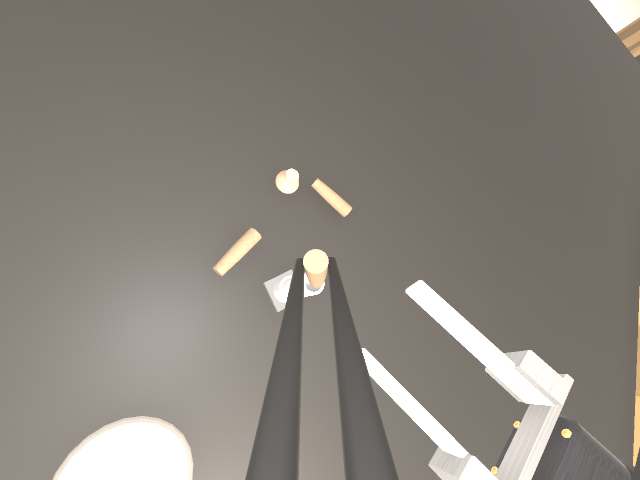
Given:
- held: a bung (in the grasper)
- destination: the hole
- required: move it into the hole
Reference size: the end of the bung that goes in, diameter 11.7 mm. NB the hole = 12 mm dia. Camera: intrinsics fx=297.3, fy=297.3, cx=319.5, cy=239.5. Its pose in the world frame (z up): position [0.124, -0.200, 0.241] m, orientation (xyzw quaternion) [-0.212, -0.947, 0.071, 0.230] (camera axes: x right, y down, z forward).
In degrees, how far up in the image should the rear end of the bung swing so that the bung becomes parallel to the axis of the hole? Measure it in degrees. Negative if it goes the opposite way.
-12
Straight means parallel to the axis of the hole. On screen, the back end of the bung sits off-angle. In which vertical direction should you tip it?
Down
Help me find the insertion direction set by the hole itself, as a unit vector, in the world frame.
[0.00, 0.00, -1.00]
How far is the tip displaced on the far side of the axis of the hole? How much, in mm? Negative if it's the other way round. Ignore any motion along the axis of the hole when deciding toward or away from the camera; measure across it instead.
-0.1
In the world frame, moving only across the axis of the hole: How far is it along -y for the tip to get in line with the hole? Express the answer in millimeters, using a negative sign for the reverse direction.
-0.7
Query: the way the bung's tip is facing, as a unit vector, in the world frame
[-0.31, 0.28, -0.91]
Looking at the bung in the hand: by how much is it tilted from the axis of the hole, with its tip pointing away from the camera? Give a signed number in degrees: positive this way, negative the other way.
+22
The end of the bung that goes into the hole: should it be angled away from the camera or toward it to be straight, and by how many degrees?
Toward the camera, 22°
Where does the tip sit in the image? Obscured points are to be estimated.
(316, 280)
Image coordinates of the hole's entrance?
(313, 282)
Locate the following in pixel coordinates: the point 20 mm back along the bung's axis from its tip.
(316, 272)
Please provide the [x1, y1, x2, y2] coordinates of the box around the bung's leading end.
[309, 273, 324, 287]
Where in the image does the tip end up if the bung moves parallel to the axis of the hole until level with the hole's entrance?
(313, 281)
